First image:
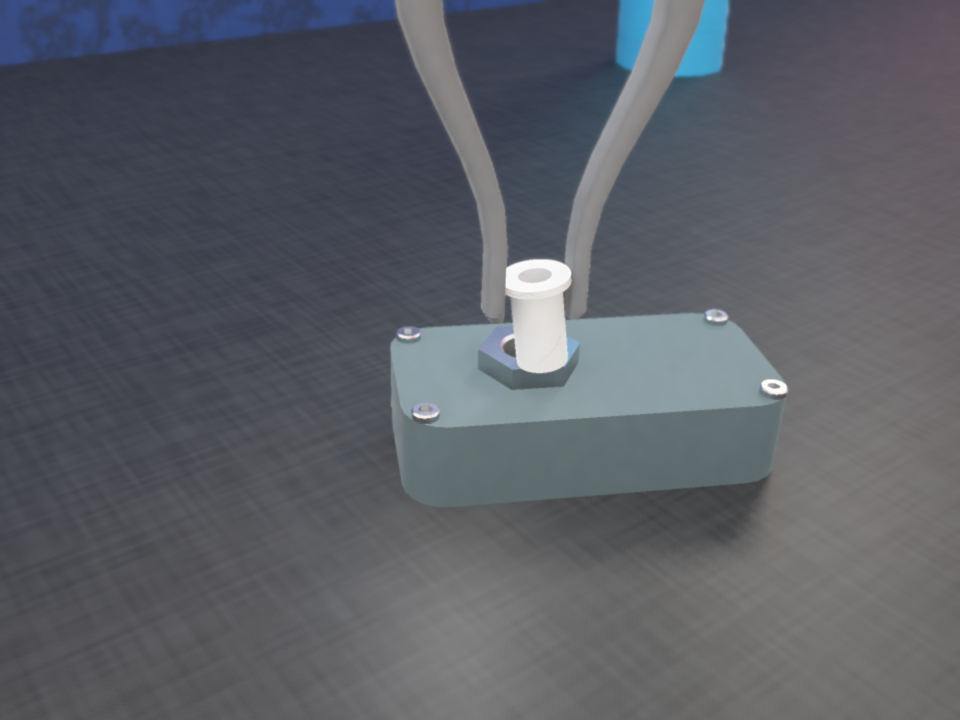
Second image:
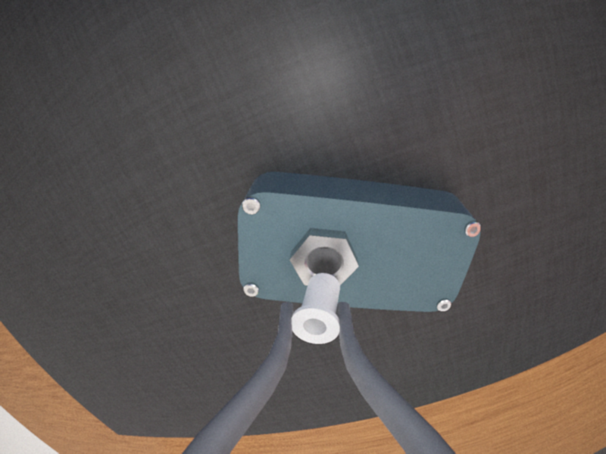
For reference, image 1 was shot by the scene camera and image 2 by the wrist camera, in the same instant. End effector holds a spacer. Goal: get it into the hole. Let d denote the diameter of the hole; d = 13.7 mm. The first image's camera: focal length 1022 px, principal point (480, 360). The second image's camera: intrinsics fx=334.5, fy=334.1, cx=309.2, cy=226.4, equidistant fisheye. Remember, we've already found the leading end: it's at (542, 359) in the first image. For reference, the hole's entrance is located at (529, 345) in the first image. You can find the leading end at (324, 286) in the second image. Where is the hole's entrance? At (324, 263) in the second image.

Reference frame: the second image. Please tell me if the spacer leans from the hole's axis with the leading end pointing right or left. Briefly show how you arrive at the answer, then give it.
Leading end at (324, 286)
20 mm back along its center line: (316, 320)
If it were straight, that would be at (323, 321)
The difference has a component of 7.3 px left
At about 2.84 px/mm, that's 7.3 / 2.84 = 2.6 mm
Its rear end leans asin(2.6 / 20) = 7° that way, so its leading end points right
So: right

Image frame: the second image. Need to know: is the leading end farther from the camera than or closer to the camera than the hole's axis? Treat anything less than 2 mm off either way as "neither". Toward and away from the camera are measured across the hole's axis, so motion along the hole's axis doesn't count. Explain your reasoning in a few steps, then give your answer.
The second image: leading end at (324, 286), hole at (324, 263)
The first image: leading end at (542, 359), hole at (529, 345)
Let g be the gap along the axis, d the offset away from the second image's camera, and s the offset to the right in the second image
s ≈ 0.0 mm
In the second image it looks 9.2 mm out along the axis: 0.57 g + 0.82 d = 9.2
In the first image it looks -3.2 mm out along the axis: 0.88 g - 0.45 d + 0.16 s = -3.2
Solving: g = 1.5 mm, d = 10.1 mm
So: farther

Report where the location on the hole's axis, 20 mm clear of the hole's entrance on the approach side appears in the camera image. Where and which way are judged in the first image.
(533, 275)

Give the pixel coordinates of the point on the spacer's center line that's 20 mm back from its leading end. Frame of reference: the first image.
(536, 288)

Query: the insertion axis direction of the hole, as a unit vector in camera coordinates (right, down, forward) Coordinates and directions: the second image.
[0.04, -0.48, 0.88]

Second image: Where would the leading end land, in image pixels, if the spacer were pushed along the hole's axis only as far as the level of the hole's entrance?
(324, 283)

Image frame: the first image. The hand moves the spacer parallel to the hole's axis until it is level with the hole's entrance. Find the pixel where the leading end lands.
(542, 364)

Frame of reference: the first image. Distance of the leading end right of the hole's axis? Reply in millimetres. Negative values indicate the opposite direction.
3.4

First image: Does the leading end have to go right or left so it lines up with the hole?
left
